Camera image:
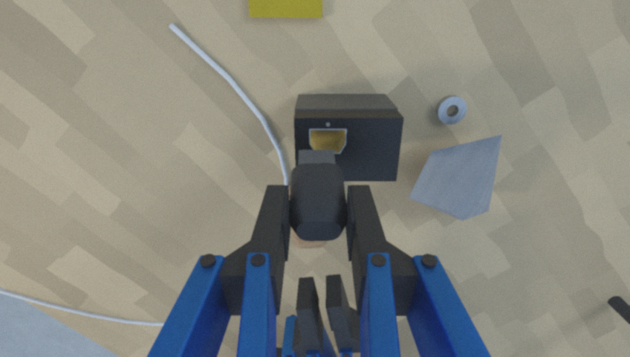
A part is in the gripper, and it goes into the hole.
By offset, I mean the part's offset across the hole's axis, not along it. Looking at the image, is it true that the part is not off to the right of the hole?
Yes

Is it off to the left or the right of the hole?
left

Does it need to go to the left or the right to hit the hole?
right

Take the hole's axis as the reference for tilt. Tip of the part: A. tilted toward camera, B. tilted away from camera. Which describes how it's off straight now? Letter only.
A

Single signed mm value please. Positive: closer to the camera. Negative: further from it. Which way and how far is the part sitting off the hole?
-6.3

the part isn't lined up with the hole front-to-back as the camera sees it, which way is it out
back, away from the camera

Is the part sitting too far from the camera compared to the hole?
Yes
